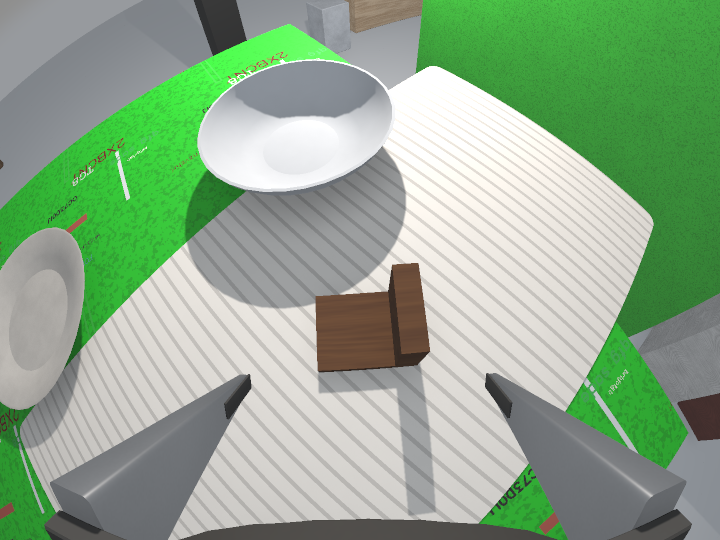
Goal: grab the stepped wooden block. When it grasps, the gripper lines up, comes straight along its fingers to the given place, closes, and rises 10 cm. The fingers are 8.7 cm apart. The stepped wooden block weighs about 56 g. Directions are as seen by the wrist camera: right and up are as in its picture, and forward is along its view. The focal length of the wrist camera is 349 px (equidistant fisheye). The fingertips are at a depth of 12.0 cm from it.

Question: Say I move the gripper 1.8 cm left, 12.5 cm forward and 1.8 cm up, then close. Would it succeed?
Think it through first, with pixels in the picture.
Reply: Open fingertips: (279, 302) and (400, 302)
Their height above the table: 3.2 cm
Way in: a finger hits the stepped wooden block at (405, 316).
Answer: No
